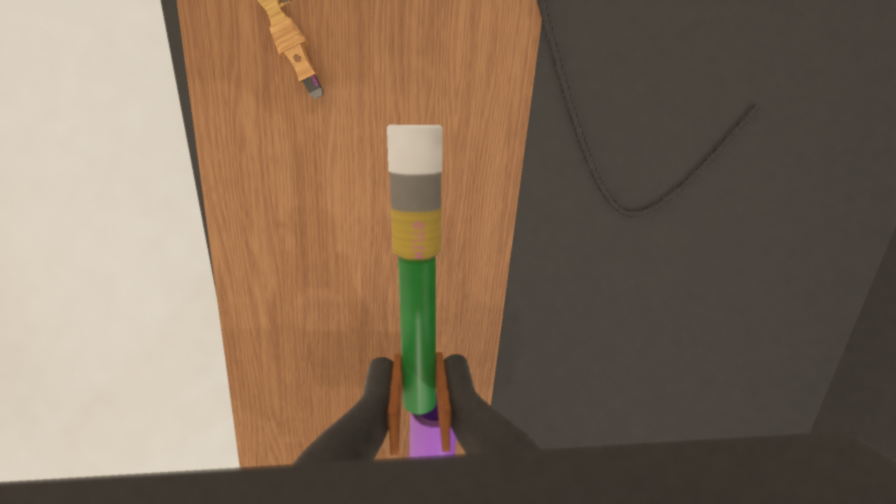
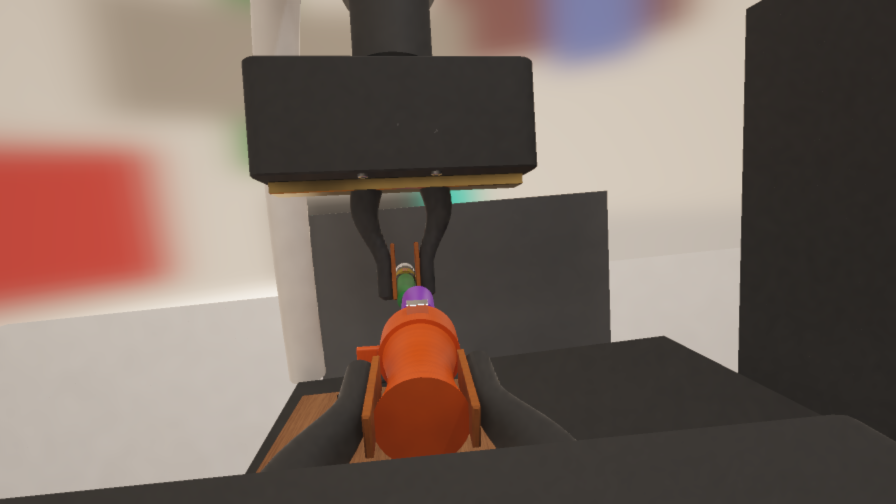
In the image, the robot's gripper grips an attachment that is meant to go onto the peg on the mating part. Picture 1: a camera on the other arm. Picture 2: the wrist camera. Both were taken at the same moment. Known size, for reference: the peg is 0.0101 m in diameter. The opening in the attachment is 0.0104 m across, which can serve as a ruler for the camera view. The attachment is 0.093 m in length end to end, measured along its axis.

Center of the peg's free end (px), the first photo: [419, 406]
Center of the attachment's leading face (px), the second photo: [417, 300]
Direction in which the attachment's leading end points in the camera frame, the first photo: [0.06, -0.92, -0.39]

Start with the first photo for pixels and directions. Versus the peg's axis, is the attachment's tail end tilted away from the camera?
Yes

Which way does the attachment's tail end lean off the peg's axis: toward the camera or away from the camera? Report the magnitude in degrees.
Away, 4°
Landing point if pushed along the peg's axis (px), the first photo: [434, 405]
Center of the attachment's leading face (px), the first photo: [434, 407]
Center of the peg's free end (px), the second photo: [407, 301]
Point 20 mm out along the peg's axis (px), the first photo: [420, 456]

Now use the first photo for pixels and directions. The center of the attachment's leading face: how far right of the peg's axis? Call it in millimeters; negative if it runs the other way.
4.7

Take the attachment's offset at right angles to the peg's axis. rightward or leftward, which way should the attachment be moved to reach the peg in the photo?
leftward
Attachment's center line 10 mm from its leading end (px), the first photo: [433, 431]
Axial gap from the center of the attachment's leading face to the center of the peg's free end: 0.7 mm
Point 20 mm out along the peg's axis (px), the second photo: [409, 312]
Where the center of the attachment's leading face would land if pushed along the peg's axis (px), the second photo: [417, 300]

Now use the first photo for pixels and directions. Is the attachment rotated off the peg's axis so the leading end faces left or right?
Right

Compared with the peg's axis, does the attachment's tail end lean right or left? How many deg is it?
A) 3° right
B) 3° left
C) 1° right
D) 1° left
B
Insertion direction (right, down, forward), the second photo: [-0.13, -0.12, 0.98]

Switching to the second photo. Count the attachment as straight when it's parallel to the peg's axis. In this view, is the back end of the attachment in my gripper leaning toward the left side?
Yes
